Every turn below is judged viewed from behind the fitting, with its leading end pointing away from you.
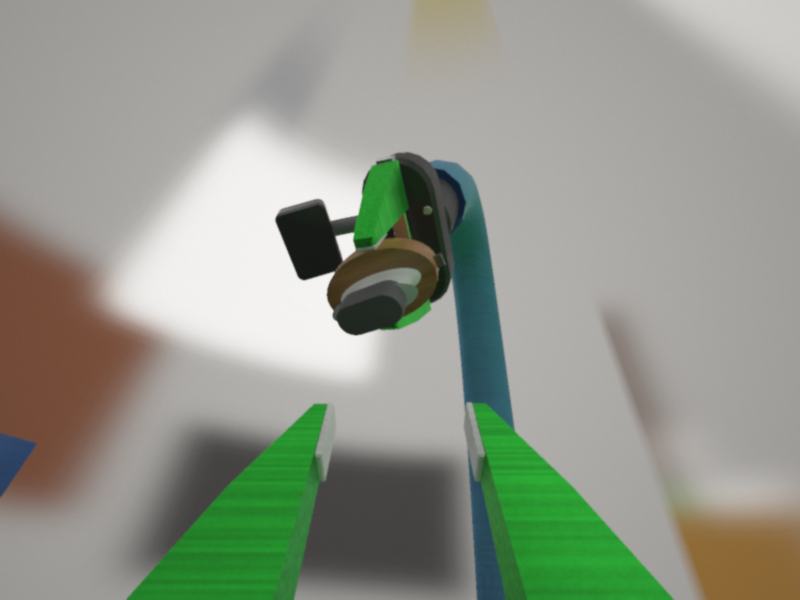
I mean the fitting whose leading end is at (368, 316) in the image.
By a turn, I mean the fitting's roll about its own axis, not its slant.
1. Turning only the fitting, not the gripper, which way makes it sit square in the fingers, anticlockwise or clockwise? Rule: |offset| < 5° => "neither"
anticlockwise

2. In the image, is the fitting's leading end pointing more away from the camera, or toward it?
toward
